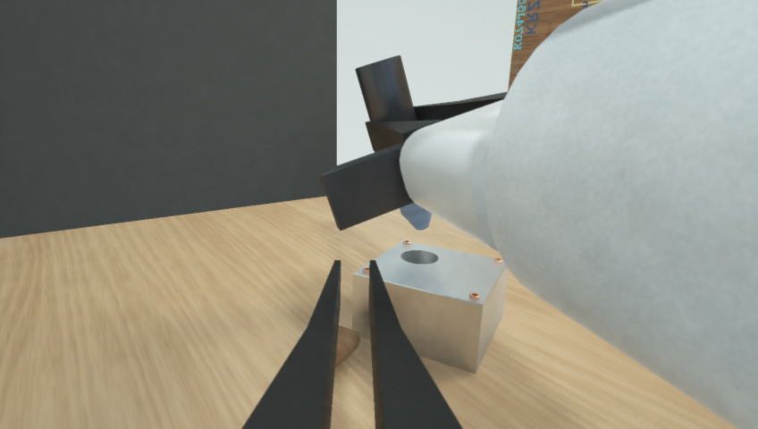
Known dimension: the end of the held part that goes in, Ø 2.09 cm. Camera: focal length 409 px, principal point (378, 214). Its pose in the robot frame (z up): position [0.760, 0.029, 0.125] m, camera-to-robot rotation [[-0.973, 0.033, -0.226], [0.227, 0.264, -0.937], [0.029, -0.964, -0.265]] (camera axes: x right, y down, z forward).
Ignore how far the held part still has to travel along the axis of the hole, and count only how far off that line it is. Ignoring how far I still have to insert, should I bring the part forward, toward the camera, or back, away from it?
I should bring it forward.

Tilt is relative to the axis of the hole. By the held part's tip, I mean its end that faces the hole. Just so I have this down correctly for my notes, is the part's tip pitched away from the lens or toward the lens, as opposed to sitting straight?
Away

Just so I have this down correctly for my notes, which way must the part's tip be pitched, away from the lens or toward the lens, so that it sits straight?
Toward

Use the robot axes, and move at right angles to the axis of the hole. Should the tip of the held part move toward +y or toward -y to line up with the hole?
+y

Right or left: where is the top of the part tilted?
left

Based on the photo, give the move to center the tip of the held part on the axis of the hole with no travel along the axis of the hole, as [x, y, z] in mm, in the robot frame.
[5.9, 14.4, 0.0]

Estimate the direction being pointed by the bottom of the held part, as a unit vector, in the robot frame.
[-0.31, -0.01, -0.95]

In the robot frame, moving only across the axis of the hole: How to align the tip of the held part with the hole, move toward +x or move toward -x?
+x
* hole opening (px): (419, 256)
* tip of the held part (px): (422, 227)
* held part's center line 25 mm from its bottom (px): (412, 190)
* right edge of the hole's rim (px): (438, 258)
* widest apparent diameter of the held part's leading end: 13 px
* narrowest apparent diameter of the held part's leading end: 5 px
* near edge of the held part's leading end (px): (422, 229)
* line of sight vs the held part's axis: 67°
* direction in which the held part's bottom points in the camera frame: [0.28, 0.90, 0.33]
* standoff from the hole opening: 13.9 mm
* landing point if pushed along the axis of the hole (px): (421, 248)
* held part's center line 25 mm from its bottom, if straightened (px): (424, 187)
